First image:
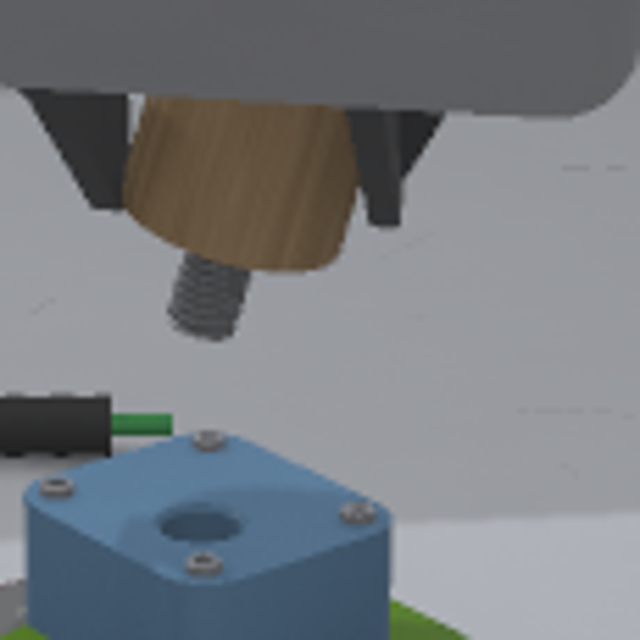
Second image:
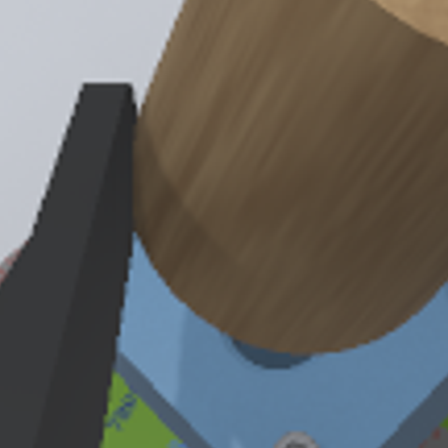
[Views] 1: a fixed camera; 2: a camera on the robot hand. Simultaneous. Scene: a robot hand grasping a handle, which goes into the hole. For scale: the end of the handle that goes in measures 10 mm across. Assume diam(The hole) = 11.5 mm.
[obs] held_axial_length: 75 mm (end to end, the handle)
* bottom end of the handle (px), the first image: [199, 325]
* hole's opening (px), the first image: [201, 522]
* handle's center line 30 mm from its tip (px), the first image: [257, 125]
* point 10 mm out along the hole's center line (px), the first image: [201, 456]
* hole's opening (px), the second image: [278, 314]
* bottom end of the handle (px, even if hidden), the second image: [262, 236]
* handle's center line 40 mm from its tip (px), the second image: [367, 70]
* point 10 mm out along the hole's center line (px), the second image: [273, 285]
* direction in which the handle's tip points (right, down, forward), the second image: [-0.23, 0.51, 0.83]
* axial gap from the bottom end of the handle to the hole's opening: 30 mm
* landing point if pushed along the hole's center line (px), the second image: [278, 332]
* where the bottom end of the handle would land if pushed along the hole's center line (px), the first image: [199, 528]
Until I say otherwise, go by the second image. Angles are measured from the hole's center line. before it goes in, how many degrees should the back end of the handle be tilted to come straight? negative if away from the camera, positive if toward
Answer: -4°
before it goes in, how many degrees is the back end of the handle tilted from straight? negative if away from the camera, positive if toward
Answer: +4°
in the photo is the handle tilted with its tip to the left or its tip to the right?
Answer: left
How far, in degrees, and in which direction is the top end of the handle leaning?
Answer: 14° to the right
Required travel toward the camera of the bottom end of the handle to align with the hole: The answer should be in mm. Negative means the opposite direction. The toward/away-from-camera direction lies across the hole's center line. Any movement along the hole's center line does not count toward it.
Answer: -2
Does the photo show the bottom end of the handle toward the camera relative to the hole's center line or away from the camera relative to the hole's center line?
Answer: toward
